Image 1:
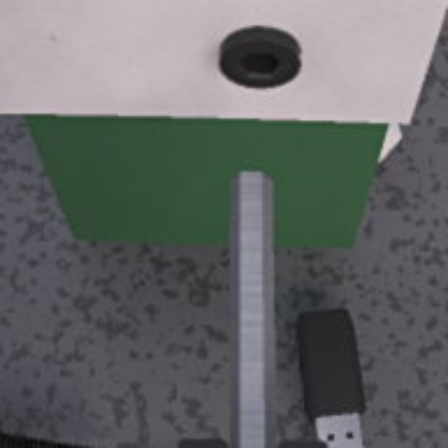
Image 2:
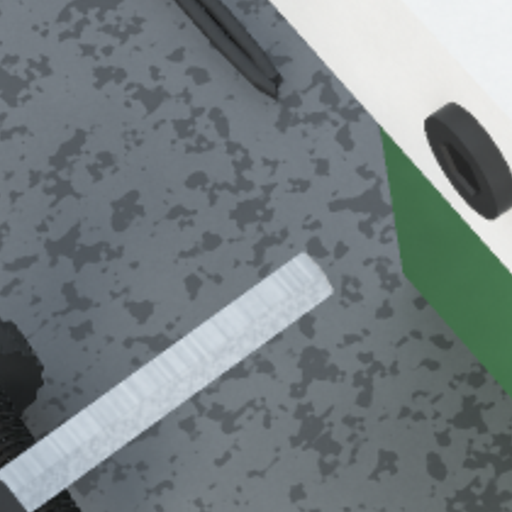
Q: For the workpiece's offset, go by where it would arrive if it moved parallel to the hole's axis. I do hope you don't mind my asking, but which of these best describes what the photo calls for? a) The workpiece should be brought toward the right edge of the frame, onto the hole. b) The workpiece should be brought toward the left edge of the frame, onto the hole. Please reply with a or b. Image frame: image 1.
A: a
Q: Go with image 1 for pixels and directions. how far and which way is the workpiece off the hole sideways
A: 1 mm left
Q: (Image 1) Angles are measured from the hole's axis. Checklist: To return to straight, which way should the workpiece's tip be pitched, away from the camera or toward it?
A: The tip should be pitched 2° away from the camera.
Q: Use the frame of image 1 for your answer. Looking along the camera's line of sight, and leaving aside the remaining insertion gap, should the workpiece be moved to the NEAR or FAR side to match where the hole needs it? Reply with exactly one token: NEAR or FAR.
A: NEAR
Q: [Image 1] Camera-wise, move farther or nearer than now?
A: Nearer
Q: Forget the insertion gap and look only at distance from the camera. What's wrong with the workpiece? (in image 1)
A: Too far from the camera.
